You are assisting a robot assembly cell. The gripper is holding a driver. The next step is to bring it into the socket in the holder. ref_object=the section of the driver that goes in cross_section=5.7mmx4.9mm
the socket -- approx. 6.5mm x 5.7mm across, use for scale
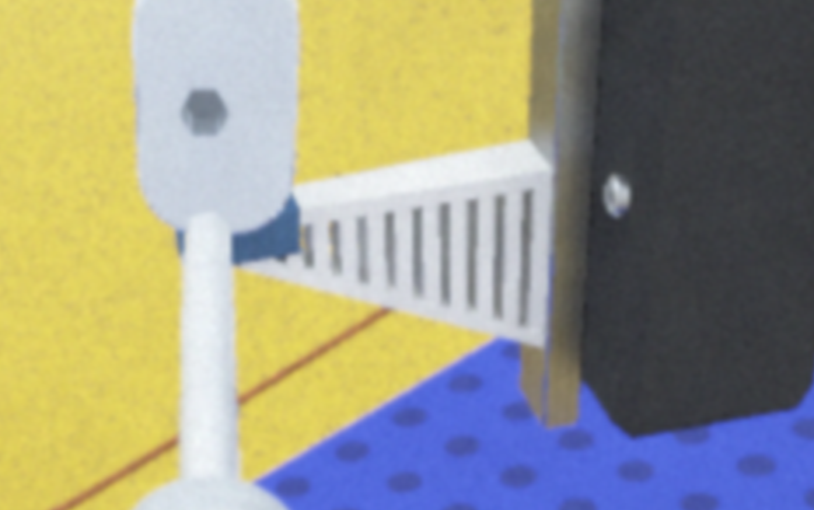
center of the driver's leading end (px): [207, 233]
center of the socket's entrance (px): [204, 113]
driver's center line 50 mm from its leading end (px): [208, 425]
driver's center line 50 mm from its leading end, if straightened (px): [201, 439]
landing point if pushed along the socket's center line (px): [209, 163]
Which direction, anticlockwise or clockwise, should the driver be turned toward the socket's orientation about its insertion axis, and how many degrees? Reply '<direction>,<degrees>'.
clockwise,12
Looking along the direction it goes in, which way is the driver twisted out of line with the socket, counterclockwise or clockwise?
It's twisted 12° counterclockwise out of line.
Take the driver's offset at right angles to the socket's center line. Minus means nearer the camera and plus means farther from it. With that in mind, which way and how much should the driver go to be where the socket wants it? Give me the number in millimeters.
-6.2 mm
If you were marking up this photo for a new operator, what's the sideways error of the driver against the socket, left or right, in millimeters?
Right, 0.8 mm
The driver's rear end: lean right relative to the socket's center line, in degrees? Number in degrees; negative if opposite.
1
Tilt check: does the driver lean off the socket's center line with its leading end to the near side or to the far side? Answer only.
far side
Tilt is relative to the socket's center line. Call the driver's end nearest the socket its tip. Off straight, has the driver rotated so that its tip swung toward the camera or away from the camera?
Away from the camera
